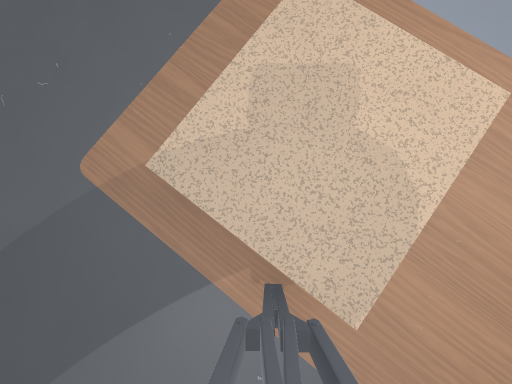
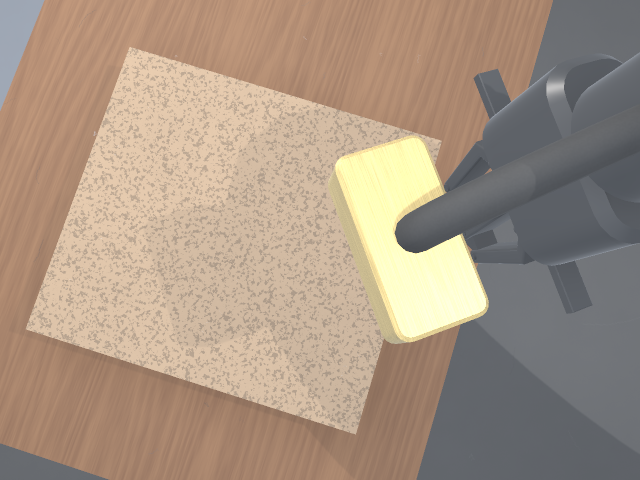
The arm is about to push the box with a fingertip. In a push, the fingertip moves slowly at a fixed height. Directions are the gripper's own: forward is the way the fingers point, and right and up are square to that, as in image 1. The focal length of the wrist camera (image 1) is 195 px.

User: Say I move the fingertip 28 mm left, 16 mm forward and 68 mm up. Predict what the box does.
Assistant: It slides, and turns clockwise by about 15° (seen from above).

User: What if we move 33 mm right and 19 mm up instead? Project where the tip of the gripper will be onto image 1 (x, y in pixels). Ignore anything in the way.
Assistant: [314, 270]

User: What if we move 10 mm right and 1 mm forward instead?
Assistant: [284, 290]
